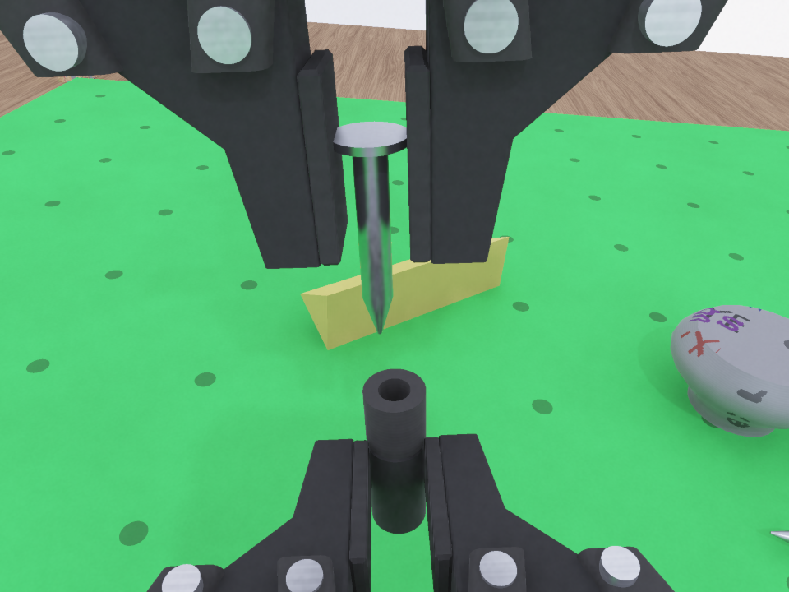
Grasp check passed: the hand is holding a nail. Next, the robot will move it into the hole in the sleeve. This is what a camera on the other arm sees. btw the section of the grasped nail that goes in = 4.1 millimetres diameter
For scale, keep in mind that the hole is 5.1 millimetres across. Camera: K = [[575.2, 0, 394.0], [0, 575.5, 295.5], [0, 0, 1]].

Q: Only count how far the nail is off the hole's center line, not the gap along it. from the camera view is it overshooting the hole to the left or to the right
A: to the left

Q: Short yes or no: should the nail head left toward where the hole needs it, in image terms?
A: No

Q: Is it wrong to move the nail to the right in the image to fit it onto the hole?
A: No

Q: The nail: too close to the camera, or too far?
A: Too close
